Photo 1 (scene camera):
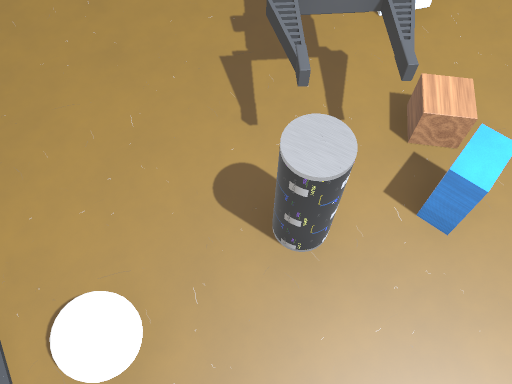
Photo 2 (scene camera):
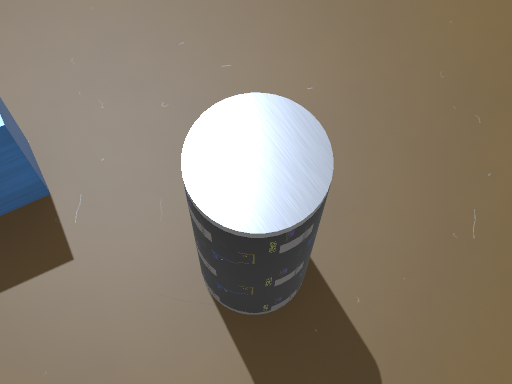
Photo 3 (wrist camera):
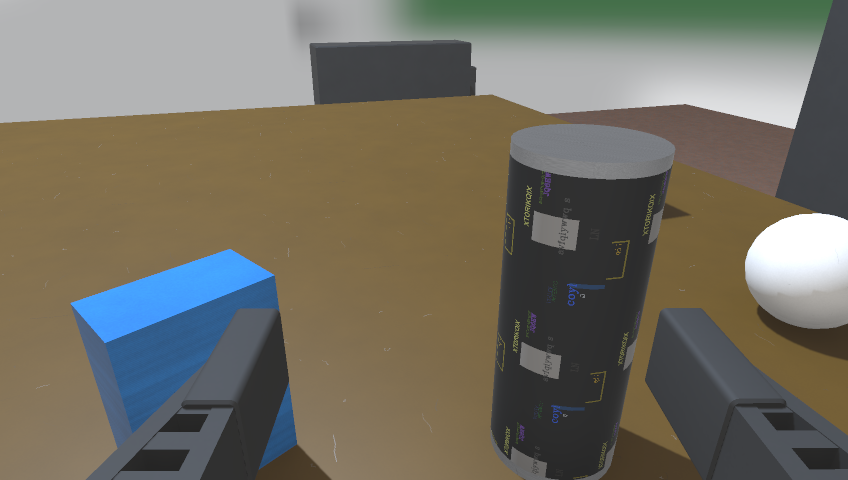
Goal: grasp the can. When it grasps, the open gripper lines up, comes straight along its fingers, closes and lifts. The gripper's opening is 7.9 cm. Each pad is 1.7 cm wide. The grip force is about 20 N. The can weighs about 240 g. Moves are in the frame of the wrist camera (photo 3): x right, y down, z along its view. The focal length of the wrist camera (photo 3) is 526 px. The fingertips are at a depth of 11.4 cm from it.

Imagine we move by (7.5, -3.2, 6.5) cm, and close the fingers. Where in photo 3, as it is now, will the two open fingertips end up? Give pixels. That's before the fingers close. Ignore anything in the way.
(557, 213) and (789, 213)

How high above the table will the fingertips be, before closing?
11.1 cm

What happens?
A finger hits the can on the way in.
